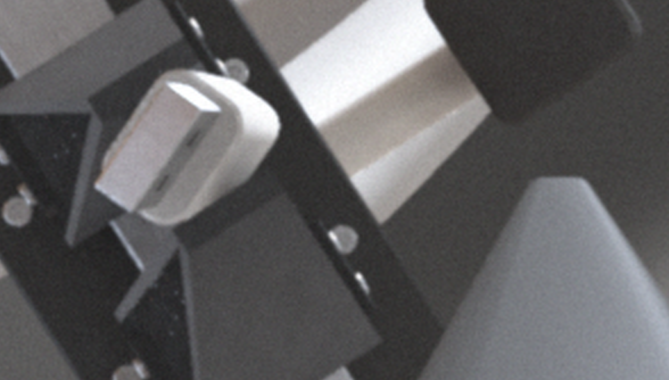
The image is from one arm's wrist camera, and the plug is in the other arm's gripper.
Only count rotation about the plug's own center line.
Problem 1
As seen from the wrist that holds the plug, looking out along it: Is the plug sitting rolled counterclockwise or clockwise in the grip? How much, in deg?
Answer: clockwise, 21 degrees

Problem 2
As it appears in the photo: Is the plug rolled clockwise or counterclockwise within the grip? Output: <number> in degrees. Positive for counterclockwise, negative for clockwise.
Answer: +21

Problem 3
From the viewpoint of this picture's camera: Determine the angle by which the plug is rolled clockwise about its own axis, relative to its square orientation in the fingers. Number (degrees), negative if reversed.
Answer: -21

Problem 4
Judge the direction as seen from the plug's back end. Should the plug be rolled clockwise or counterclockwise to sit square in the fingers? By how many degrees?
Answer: counterclockwise, 21 degrees
